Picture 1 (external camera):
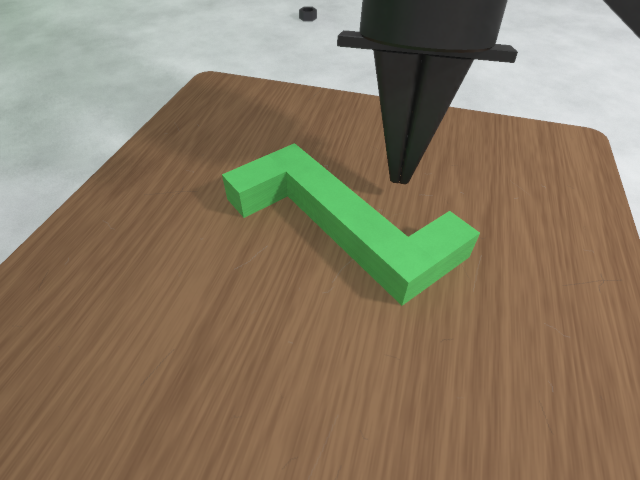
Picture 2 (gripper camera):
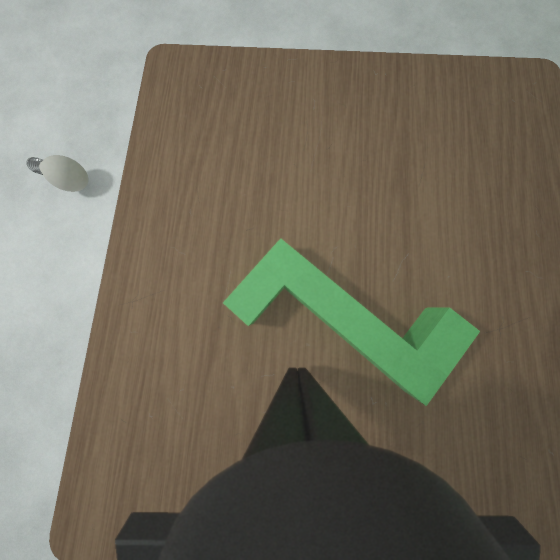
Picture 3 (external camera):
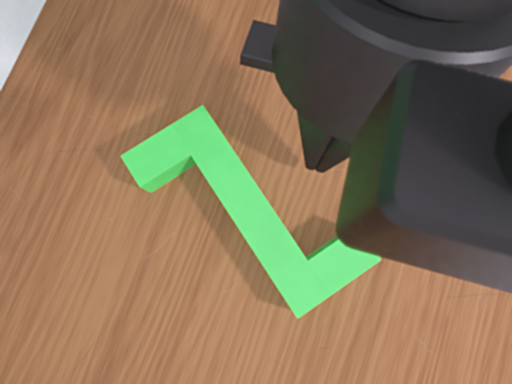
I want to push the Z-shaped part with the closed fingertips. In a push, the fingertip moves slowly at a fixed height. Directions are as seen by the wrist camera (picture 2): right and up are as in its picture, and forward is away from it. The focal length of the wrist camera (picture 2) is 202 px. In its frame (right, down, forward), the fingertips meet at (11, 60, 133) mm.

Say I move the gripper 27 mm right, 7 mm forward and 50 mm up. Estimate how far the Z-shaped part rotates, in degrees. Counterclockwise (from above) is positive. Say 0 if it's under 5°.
-16
